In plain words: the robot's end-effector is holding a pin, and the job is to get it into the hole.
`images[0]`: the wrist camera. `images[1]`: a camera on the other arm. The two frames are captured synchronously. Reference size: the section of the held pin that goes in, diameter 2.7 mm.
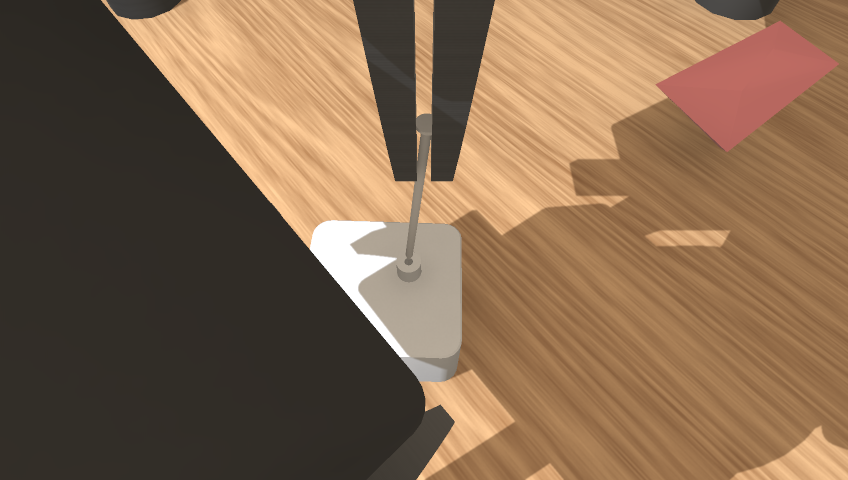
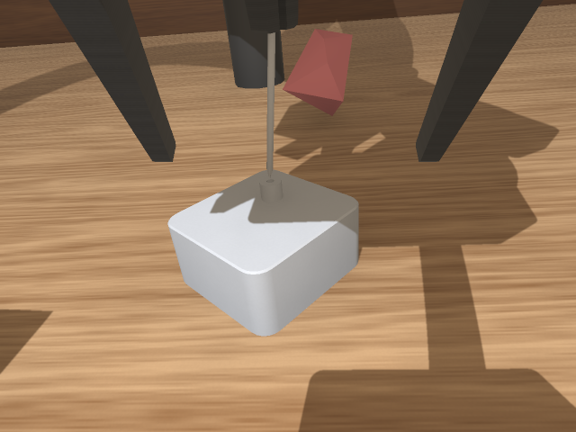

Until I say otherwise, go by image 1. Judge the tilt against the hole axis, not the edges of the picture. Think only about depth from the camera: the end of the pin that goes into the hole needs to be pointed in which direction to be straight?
Toward the camera
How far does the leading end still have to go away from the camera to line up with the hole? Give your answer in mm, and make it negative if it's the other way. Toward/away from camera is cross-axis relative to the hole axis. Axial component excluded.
0
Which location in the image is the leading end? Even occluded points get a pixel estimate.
[408, 259]
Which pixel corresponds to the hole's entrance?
[408, 261]
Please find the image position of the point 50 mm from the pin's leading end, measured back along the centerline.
[419, 182]
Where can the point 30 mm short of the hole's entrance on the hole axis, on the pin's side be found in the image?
[406, 215]
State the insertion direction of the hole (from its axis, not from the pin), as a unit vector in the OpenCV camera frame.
[0.00, 0.54, 0.84]
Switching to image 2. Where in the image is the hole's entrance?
[270, 181]
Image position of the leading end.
[269, 177]
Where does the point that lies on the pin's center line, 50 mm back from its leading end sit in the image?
[271, 50]
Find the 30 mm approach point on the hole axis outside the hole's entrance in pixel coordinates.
[261, 110]
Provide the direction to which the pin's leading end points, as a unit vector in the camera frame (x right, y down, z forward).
[-0.04, 0.86, 0.51]
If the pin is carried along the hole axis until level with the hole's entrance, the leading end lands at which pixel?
[270, 180]
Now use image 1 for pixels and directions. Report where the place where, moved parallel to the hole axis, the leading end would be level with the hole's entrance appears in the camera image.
[408, 261]
